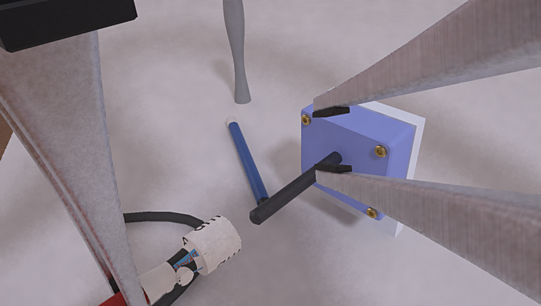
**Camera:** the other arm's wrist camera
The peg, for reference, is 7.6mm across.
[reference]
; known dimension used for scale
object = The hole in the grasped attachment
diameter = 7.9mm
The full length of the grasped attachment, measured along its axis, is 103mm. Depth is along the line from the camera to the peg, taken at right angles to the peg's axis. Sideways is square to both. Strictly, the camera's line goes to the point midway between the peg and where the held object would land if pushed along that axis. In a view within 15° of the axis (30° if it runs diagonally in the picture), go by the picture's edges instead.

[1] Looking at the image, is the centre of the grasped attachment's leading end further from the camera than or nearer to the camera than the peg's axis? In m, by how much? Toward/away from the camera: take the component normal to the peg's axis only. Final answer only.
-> 0.0055 m further
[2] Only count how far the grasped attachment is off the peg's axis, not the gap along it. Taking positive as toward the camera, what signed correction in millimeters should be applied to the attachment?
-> +5.5 mm
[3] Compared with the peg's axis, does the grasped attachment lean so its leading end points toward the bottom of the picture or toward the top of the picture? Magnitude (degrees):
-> 2 degrees down
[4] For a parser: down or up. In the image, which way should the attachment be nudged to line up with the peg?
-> down
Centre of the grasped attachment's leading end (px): x=227, y=233
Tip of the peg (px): x=252, y=219
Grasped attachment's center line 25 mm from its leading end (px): x=182, y=264
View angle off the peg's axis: 64 degrees
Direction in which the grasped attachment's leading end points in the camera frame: [0.70, -0.41, 0.59]
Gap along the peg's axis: 0.0116 m
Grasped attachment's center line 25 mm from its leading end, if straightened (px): x=183, y=266
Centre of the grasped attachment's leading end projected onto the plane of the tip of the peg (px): x=246, y=219
